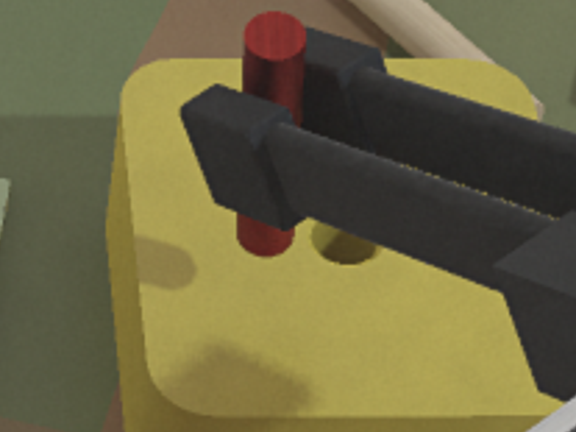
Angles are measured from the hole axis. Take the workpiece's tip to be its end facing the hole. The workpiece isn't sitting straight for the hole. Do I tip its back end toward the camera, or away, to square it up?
Away
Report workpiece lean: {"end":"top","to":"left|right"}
{"end":"top","to":"left"}
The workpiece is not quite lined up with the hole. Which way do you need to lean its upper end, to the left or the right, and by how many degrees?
To the right, 4°
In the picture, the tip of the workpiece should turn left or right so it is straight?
left
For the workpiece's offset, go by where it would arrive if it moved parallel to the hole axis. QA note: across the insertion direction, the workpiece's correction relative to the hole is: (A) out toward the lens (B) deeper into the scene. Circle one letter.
B
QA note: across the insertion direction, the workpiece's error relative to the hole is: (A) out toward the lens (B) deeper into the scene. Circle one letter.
A
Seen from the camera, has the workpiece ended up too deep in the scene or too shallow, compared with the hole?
Too shallow
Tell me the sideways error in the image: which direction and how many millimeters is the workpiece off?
Left, 13.6 mm
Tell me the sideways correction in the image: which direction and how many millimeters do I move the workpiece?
Right, 13.6 mm
